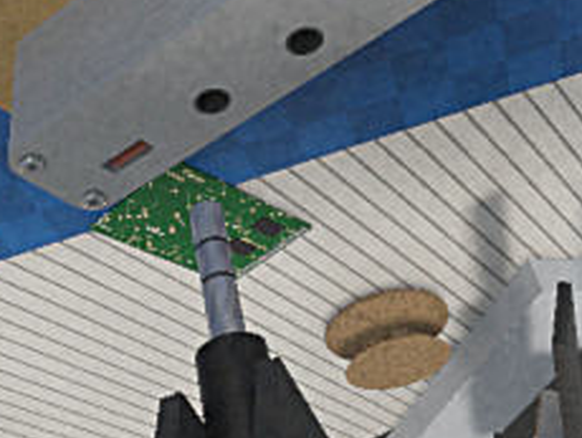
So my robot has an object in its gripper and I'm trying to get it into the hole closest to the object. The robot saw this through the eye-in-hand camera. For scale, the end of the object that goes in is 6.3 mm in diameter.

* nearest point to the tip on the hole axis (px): [229, 200]
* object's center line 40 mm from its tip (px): [241, 410]
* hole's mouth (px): [212, 101]
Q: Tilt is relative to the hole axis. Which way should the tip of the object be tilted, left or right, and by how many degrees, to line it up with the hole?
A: Right, 2 degrees
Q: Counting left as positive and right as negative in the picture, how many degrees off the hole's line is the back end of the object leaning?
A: -2°
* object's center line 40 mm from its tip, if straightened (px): [234, 414]
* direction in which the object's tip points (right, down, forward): [-0.20, -0.64, 0.75]
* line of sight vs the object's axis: 53°
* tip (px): [205, 207]
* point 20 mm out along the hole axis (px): [224, 175]
